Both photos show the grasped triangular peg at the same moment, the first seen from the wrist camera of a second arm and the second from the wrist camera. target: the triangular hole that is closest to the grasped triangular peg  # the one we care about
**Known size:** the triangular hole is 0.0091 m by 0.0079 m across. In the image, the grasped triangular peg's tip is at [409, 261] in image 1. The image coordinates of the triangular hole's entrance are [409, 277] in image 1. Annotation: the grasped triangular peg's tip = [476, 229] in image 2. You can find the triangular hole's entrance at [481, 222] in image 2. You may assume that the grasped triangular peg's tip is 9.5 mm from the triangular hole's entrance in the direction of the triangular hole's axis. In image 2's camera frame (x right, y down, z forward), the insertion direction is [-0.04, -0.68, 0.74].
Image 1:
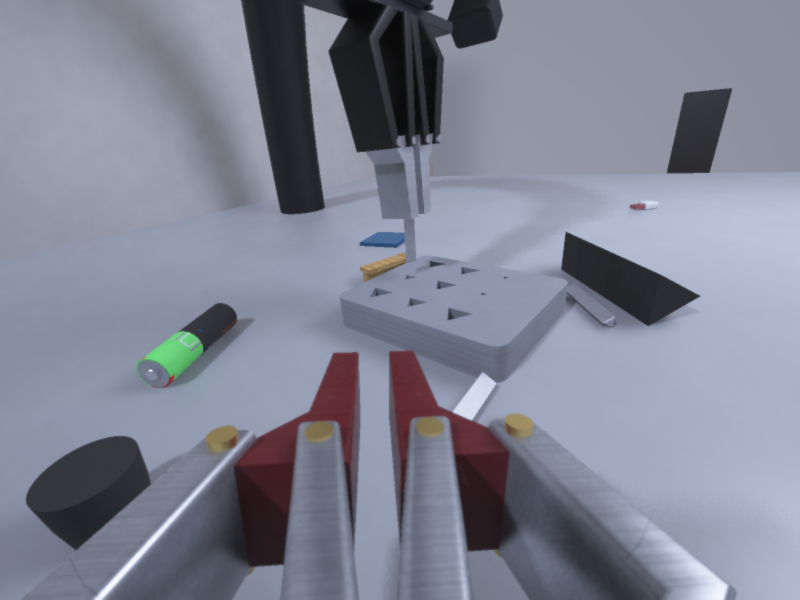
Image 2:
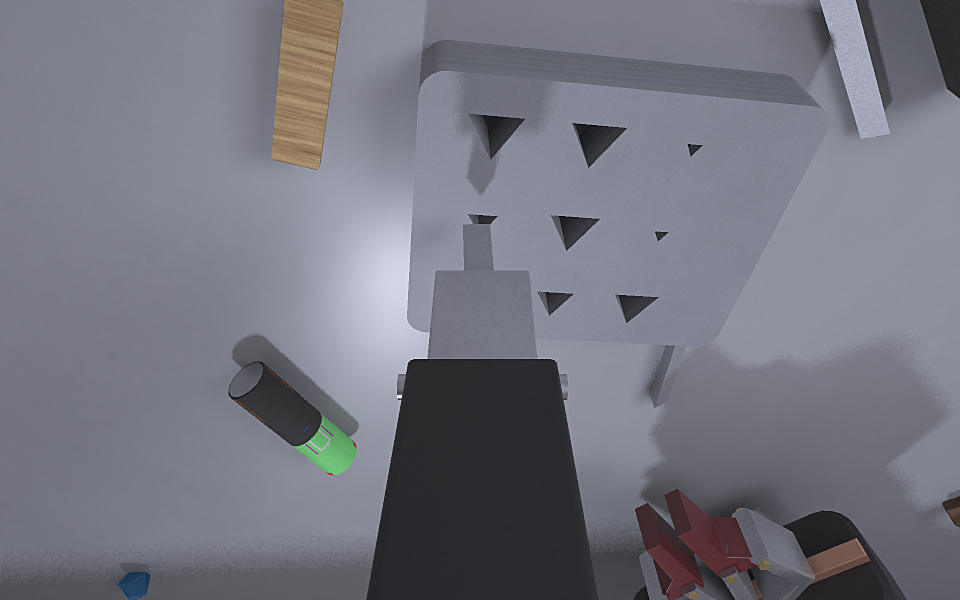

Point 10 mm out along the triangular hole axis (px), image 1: [408, 263]
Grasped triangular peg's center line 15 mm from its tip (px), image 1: [408, 240]
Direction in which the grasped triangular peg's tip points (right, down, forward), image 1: [0.06, 0.91, 0.41]
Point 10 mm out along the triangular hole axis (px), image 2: [482, 242]
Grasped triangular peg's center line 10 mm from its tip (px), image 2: [477, 250]
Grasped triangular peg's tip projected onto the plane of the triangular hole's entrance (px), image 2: [475, 210]
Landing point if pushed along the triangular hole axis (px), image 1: [410, 274]
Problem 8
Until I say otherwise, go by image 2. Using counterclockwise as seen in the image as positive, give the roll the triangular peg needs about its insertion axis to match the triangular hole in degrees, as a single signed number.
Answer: -6.7
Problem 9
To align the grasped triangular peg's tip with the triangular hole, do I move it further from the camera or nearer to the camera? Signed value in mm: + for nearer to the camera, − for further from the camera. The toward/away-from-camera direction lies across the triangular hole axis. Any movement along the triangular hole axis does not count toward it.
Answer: -4.6
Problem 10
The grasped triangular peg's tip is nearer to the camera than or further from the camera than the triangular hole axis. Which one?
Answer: Nearer
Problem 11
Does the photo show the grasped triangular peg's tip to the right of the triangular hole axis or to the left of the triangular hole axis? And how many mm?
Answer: 1.7 mm left
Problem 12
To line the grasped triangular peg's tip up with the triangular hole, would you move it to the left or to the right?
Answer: Right
